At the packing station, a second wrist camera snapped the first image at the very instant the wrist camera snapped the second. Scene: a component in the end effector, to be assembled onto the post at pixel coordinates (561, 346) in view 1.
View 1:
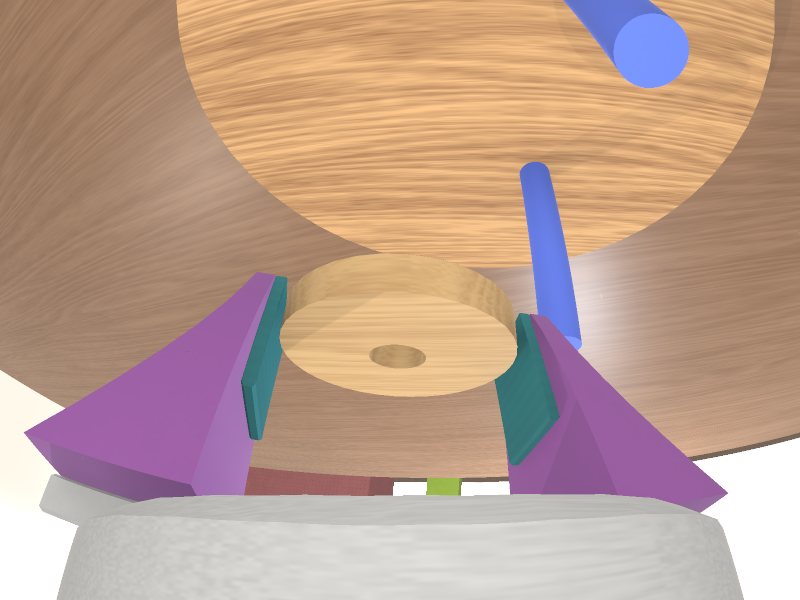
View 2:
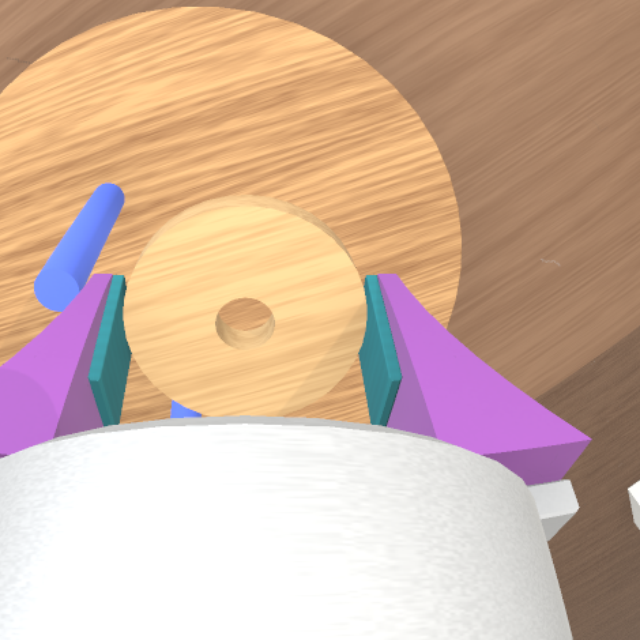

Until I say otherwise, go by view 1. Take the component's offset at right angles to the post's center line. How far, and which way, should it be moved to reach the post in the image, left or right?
35.2 mm right

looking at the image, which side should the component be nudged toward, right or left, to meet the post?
right

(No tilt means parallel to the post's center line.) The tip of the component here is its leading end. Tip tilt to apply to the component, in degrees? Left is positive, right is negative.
-2°

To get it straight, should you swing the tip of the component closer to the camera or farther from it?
farther

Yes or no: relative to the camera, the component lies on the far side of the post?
No

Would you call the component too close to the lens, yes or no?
Yes
